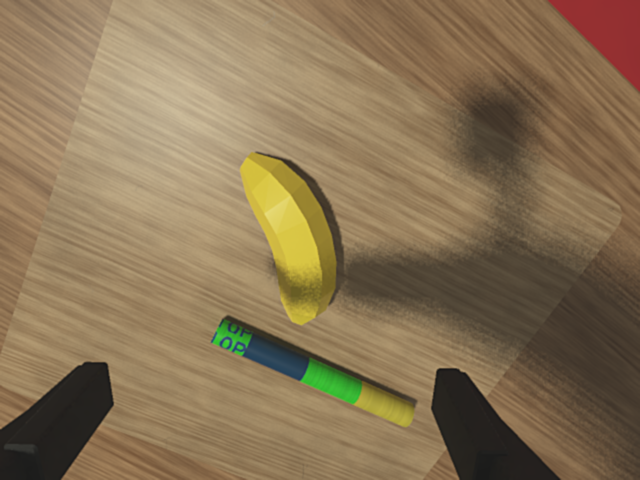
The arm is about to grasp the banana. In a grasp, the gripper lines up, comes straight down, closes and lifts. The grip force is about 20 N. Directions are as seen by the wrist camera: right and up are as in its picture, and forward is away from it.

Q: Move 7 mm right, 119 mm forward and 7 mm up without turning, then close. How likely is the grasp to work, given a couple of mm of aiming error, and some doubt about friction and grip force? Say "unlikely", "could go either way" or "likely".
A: likely

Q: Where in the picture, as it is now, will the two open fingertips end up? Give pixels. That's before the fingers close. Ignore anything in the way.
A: [229, 298] and [386, 302]

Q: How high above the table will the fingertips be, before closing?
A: 7 mm
